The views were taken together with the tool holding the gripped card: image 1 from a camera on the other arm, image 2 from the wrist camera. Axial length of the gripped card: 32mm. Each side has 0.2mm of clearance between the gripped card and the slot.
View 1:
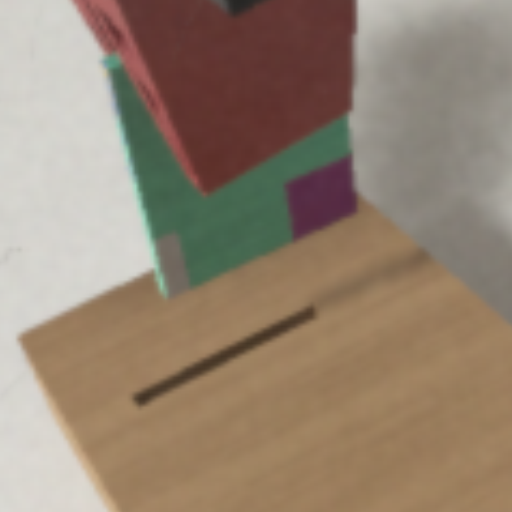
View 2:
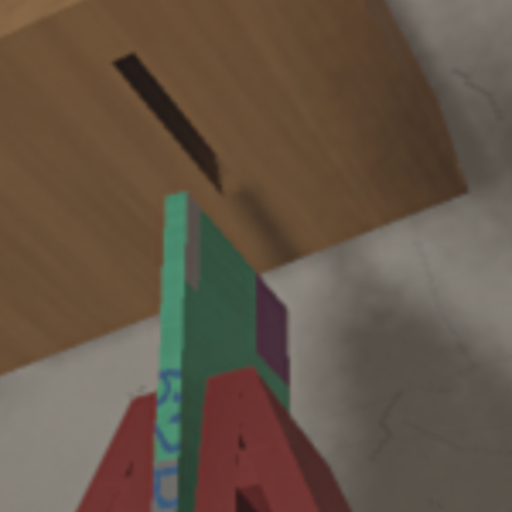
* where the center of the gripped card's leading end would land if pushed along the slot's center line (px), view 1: (281, 325)
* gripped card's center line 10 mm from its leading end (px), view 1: (248, 185)
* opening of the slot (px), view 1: (228, 354)
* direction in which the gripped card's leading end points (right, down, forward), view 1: [0.00, 0.61, 0.79]
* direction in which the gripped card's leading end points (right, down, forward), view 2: [-0.01, -0.80, 0.60]
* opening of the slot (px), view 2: (182, 130)
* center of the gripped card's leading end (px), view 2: (231, 254)
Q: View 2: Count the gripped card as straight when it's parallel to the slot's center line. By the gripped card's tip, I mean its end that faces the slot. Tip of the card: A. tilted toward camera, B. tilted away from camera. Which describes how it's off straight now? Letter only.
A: A
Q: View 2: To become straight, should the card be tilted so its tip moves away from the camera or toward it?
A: It should be tilted so its tip moves away from the camera.
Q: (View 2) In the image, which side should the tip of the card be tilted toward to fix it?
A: Left
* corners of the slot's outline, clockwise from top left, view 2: (110, 62), (134, 51), (244, 189), (223, 197)
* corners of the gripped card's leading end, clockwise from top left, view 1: (160, 290), (349, 203), (358, 214), (168, 301)
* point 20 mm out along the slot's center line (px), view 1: (184, 216)
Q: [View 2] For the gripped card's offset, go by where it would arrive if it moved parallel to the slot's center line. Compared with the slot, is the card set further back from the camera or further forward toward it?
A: Further back
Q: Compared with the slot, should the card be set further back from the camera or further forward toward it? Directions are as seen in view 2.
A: Further forward
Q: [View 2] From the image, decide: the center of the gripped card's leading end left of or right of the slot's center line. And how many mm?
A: right, 2.8 mm
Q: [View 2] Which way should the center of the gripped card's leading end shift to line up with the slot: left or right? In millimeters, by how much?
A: left, 2.8 mm
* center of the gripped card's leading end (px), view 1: (260, 251)
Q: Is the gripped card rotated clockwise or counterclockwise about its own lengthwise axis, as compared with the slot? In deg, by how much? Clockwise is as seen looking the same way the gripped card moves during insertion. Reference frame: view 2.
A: clockwise, 1°
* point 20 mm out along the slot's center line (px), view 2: (207, 297)
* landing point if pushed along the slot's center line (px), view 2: (216, 167)
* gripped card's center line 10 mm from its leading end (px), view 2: (230, 347)
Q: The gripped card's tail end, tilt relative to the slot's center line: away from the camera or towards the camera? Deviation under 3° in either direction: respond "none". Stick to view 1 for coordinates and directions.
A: towards
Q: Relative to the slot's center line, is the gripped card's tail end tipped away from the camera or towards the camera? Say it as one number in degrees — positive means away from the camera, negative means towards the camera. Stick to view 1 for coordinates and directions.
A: -9
